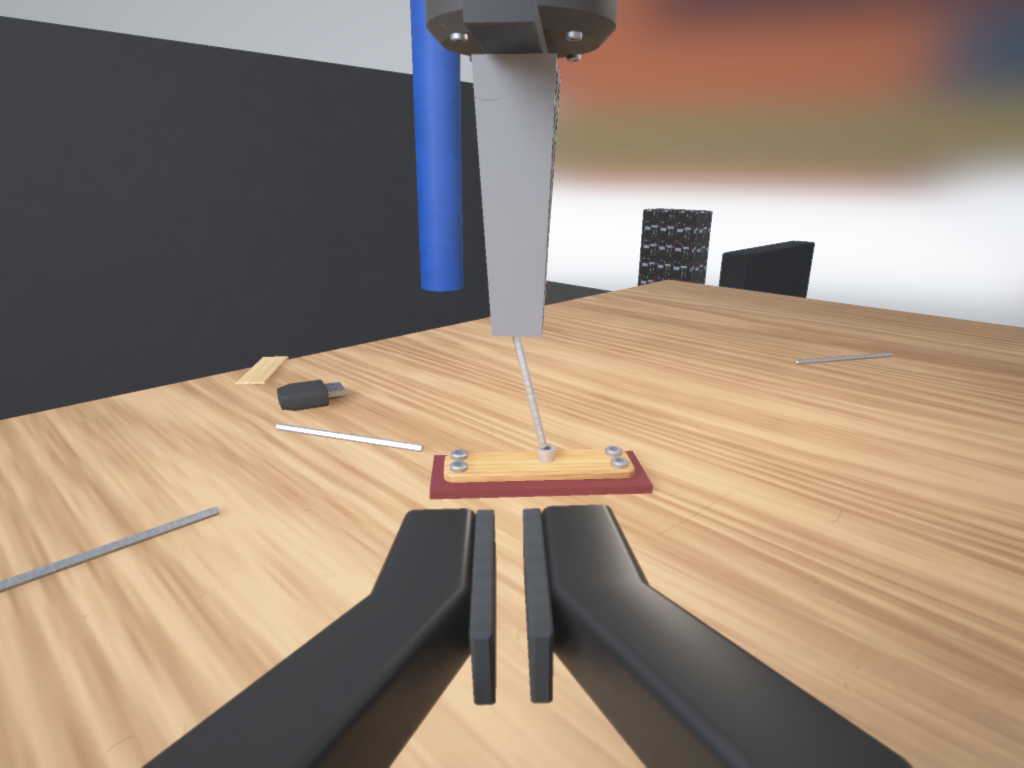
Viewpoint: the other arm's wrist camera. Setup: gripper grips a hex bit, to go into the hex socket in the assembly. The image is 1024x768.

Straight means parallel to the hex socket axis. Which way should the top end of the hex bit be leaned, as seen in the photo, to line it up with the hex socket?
Right
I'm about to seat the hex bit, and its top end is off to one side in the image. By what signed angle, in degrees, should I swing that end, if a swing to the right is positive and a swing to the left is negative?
15°
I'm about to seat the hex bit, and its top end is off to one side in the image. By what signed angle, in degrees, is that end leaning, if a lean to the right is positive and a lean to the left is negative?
-15°
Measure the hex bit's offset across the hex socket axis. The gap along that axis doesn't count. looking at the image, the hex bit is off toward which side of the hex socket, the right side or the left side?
the left side
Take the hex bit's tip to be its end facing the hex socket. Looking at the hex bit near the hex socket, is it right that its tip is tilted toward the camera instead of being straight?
Yes
